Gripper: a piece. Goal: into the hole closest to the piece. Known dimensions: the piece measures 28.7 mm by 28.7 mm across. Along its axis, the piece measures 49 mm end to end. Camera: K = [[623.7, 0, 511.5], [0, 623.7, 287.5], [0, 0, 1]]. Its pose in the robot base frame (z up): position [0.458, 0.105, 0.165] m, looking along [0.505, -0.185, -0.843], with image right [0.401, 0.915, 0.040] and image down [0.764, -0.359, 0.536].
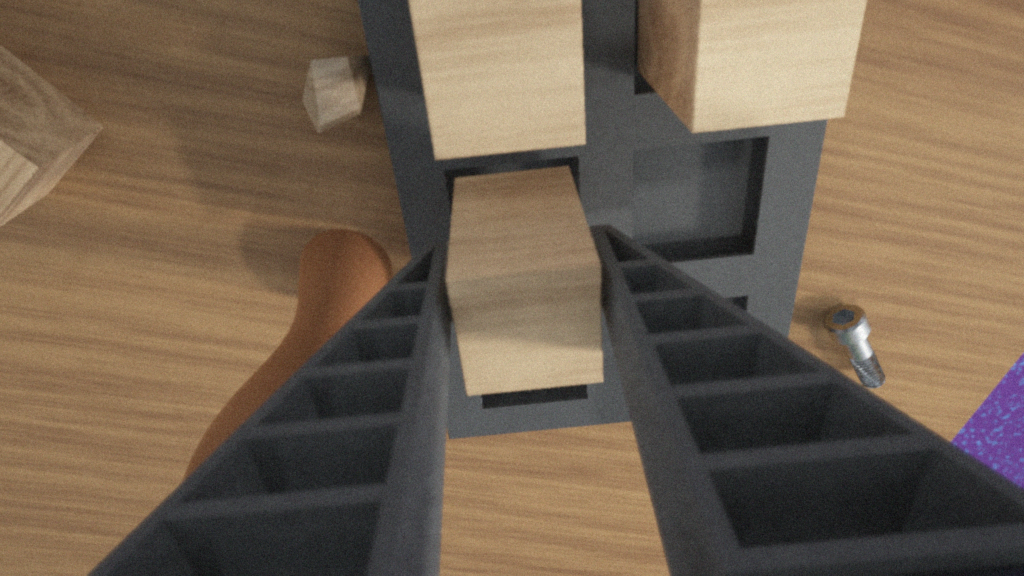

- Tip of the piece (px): (516, 222)
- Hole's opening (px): (517, 223)
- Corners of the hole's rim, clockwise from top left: (443, 170), (578, 156), (583, 271), (462, 284)
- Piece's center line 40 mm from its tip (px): (526, 308)
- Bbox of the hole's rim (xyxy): [443, 156, 583, 284]
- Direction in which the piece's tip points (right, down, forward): [-0.04, -0.54, 0.84]
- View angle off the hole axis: 27 degrees
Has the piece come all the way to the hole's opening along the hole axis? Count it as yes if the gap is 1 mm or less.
No
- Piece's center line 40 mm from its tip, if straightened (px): (525, 308)
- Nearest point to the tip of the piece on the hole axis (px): (517, 231)
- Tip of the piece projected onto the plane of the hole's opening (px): (516, 215)
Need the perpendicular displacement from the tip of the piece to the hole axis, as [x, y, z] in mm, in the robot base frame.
[2.5, -0.8, 0.0]
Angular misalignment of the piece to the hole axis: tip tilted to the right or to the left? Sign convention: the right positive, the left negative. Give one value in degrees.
0
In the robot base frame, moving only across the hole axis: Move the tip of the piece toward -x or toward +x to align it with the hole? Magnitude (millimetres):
+x, 2 mm
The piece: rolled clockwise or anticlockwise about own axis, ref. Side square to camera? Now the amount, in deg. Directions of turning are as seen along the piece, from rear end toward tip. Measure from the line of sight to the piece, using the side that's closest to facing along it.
Clockwise, 1 degree
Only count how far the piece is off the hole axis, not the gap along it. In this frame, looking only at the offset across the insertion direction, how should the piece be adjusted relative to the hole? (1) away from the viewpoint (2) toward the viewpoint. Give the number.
1
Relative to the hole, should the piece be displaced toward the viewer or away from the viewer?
Away from the viewer
